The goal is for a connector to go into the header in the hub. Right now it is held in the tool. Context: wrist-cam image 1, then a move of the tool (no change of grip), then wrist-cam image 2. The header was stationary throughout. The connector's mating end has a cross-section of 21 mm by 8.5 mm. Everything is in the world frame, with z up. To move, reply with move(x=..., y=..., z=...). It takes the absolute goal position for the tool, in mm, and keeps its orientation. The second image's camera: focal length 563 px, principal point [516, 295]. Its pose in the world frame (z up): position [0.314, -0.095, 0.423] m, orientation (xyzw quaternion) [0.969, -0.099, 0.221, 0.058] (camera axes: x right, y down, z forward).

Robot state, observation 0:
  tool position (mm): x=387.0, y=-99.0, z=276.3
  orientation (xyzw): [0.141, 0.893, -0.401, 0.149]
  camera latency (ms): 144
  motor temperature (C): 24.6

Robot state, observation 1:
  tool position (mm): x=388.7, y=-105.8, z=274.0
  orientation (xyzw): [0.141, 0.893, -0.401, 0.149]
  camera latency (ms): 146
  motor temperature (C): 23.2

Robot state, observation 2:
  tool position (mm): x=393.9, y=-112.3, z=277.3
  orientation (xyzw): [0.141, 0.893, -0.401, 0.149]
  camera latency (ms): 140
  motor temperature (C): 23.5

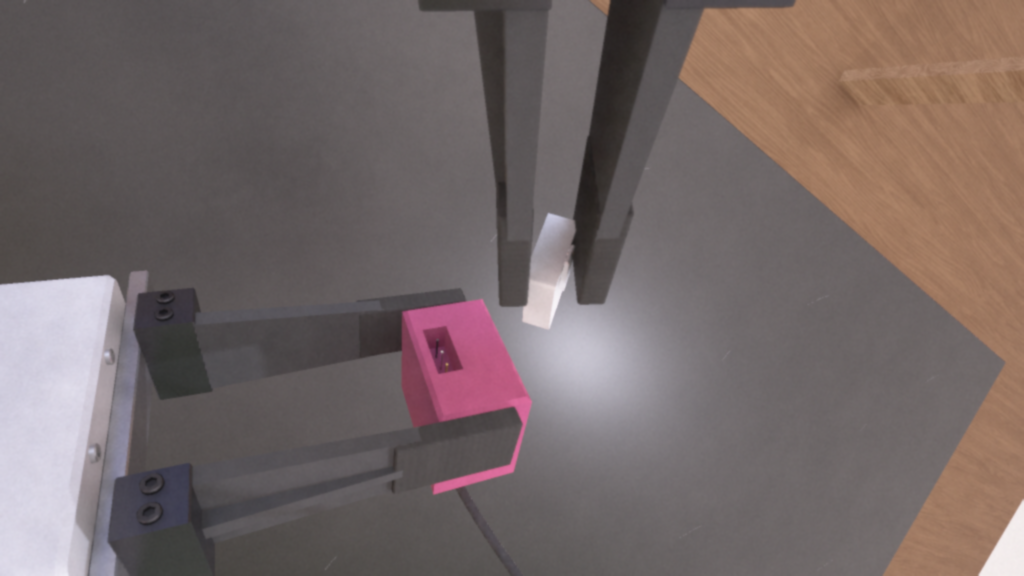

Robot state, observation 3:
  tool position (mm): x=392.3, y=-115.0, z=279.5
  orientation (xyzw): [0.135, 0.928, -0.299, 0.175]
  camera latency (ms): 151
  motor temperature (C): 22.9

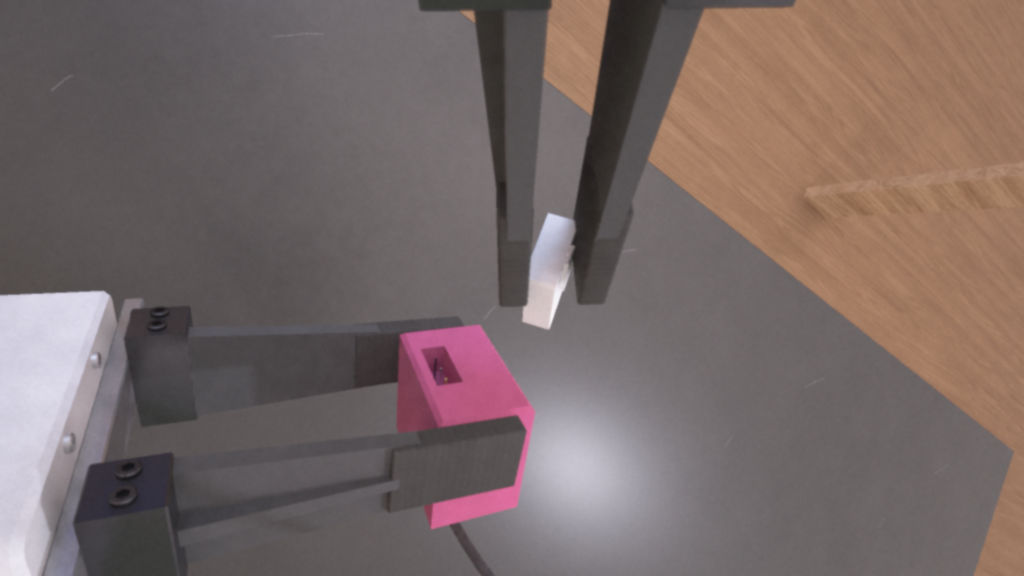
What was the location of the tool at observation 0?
x=387.0, y=-99.0, z=276.3
